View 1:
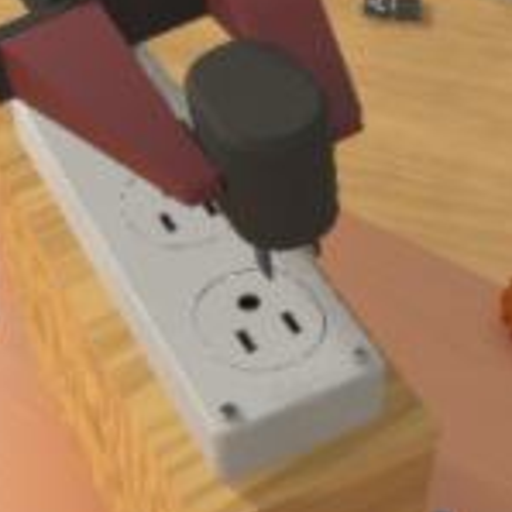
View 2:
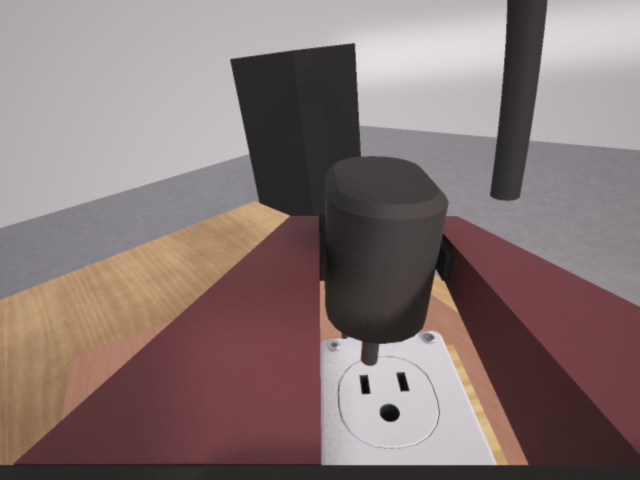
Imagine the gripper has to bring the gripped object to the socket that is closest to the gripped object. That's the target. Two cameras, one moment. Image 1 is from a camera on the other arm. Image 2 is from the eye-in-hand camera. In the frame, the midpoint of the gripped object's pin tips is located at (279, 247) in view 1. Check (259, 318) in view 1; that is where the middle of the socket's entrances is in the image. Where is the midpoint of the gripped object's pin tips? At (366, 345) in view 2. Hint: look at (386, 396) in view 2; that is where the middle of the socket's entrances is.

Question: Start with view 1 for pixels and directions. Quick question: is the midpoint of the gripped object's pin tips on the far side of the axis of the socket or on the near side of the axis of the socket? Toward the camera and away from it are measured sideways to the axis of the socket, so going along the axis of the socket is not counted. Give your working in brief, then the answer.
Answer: View 1: tip at (279, 247), socket at (259, 318)
View 2: tip at (366, 345), socket at (386, 396)
Let g be the gap along the axis, d the offset away from view 1's camera, and s the offset to the right in view 1
s ≈ 4.9 mm
In view 1 it looks 16.8 mm out along the axis: 0.65 g + 0.76 d - 0.01 s = 16.8
In view 2 it looks 13.5 mm out along the axis: 0.6 g - 0.76 d + 0.26 s = 13.5
Solving: g = 23.3 mm, d = 2.3 mm
Answer: far side

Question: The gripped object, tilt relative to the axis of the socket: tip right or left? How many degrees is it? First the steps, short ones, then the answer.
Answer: Tip at (279, 247)
50 mm back along its center line: (255, 90)
If it were straight, that would be at (278, 81)
The difference has a component of 23.3 px left
At about 4.81 px/mm, that's 23.3 / 4.81 = 4.8 mm
Its tail end leans asin(4.8 / 50) = 6° that way, so its tip points right
Answer: 6° right

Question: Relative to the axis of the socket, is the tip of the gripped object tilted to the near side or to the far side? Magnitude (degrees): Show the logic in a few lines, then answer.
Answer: Tip at (279, 247)
50 mm back along its center line: (255, 90)
If it were straight, that would be at (278, 81)
The difference has a component of 7.7 px to the near side
At about 2.97 px/mm, that's 7.7 / 2.97 = 2.6 mm
Its tail end leans asin(2.6 / 50) = 3° that way, so its tip points to the far side
Answer: 3° to the far side

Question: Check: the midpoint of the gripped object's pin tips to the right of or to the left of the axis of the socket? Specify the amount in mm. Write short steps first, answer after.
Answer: Tip at (279, 247), socket at (259, 318)
Gap along the axis ≈ 23.2 mm
Pushed straight in, it lands at (278, 310)
Its miss has a component of 19.5 px right
Scale that way ≈ 3.96 px/mm
Offset = 19.5 / 3.96 = 4.9 mm
Answer: 4.9 mm right
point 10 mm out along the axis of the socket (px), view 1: (259, 291)
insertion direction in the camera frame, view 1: [0.04, 0.64, 0.77]
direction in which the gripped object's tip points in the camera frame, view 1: [0.14, 0.59, 0.79]
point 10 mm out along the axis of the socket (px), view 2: (385, 374)
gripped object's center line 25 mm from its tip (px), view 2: (372, 274)
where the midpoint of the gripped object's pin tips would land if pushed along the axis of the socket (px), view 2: (369, 396)
